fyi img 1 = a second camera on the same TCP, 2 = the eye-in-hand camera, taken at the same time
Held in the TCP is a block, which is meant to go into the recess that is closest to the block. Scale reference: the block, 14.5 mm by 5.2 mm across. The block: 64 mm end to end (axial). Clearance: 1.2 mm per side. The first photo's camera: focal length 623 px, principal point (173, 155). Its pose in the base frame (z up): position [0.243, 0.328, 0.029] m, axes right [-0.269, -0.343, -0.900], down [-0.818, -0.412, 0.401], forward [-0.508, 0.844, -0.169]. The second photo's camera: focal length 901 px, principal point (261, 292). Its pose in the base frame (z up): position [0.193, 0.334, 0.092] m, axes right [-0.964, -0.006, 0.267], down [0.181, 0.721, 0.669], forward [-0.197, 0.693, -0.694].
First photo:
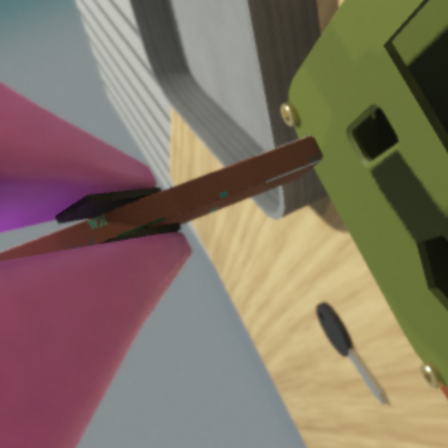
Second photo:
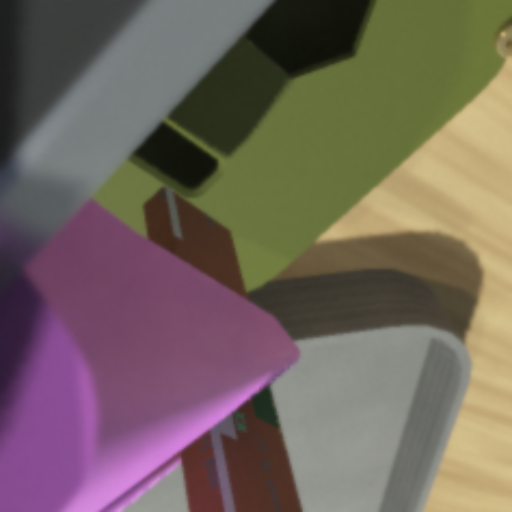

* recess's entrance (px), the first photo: (370, 137)
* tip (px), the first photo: (307, 156)
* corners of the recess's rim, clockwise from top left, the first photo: (346, 133), (377, 106), (398, 142), (364, 165)
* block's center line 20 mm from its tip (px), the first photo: (214, 192)
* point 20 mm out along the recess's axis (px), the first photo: (281, 179)
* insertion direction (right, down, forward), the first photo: [0.90, -0.40, 0.17]
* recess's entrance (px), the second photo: (173, 157)
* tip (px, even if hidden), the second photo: (187, 217)
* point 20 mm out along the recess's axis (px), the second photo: (200, 234)
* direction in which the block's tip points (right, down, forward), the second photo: [-0.19, -0.68, 0.71]
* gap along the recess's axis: 12.8 mm
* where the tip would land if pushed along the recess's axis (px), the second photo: (170, 169)
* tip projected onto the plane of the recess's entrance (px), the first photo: (362, 130)
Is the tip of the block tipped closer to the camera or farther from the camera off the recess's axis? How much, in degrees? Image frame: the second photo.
1° farther
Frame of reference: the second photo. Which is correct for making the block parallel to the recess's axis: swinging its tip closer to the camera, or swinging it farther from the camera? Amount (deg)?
1° closer
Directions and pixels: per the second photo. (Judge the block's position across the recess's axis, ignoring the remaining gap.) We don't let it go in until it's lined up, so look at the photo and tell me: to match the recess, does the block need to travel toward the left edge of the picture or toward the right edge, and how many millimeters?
Toward the right edge, 1.0 mm
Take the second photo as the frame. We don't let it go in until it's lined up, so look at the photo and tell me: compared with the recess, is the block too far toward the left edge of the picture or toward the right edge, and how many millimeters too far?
Toward the left edge, 1.0 mm
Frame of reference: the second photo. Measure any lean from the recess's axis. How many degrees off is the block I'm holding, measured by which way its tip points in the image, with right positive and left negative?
5°
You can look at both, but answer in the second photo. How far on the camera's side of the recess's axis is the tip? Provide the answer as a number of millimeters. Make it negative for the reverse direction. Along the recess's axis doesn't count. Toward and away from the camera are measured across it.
-2.2
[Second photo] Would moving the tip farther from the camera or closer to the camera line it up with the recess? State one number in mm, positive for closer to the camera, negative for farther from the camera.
2.2
